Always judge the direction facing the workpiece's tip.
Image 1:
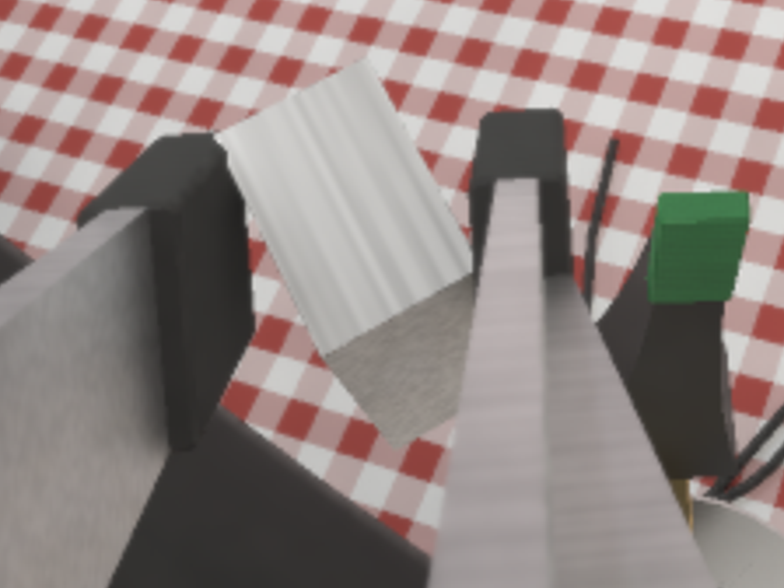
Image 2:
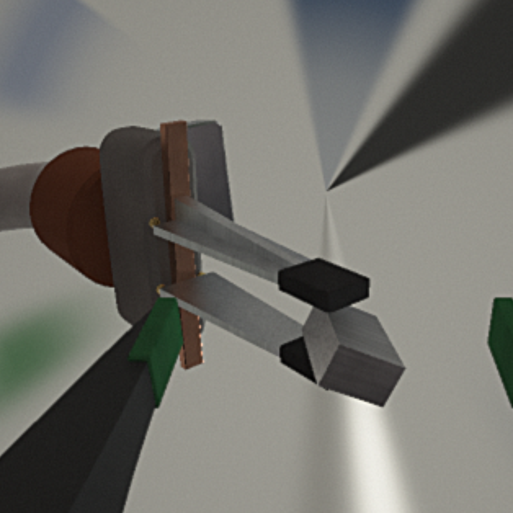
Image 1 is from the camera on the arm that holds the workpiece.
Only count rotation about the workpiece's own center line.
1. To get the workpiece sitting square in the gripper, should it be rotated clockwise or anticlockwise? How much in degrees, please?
25° anticlockwise
